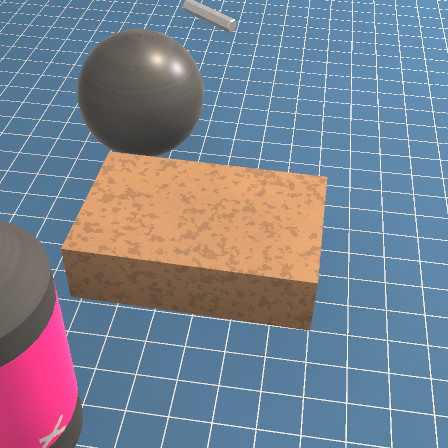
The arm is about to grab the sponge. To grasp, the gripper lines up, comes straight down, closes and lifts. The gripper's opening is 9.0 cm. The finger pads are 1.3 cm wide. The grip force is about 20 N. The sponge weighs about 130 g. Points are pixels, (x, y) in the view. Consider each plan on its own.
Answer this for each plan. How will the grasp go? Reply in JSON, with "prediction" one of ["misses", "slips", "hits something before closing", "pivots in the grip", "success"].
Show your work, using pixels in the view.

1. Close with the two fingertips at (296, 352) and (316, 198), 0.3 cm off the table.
Way in: clear.
The fingers overlap it by 2.4 cm from their tips.
Width at the pads: 6.2 cm
Once gripped, the pads press on it head-on.
Weight: about 130 g
Center of mass: (202, 234), 4.6 cm horizontally from the middle of where it's gripped
The pads can hold that.
Answer: {"prediction": "success"}

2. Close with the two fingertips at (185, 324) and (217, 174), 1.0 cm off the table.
Way in: clear.
The fingers overlap it by 1.7 cm from their tips.
Width at the pads: 6.2 cm
Once gripped, the pads press on it head-on.
Weight: about 130 g
Center of mass: (202, 234), 0.1 cm horizontally from the middle of where it's gripped
The pads can hold that.
Answer: {"prediction": "success"}

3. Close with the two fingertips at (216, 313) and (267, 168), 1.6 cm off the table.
Way in: clear.
The fingers overlap it by 1.1 cm from their tips.
Width at the pads: 6.3 cm
Once gripped, the pads press on it about 5° from head-on.
Weight: about 130 g
Center of mass: (202, 234), 1.7 cm horizontally from the middle of where it's gripped
The pads can hold that.
Answer: {"prediction": "success"}

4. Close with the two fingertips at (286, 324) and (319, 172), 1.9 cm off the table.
Way in: clear.
The fingers overlap it by 0.8 cm from their tips.
Width at the pads: 6.2 cm
Once gripped, the pads press on it head-on.
Weight: about 130 g
Center of mass: (202, 234), 4.3 cm horizontally from the middle of where it's gripped
The pads can hold that.
Answer: {"prediction": "success"}

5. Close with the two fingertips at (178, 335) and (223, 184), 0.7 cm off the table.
Way in: clear.
The fingers overlap it by 2.0 cm from their tips.
Width at the pads: 6.2 cm
Once gripped, the pads press on it head-on.
Weight: about 130 g
Center of mass: (202, 234), 0.1 cm horizontally from the middle of where it's gripped
The pads can hold that.
Answer: {"prediction": "success"}

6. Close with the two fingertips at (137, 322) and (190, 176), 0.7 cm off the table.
Way in: clear.
The fingers overlap it by 2.0 cm from their tips.
Width at the pads: 6.2 cm
Once gripped, the pads press on it head-on.
Weight: about 130 g
Center of mass: (202, 234), 1.6 cm horizontally from the middle of where it's gripped
The pads can hold that.
Answer: {"prediction": "success"}
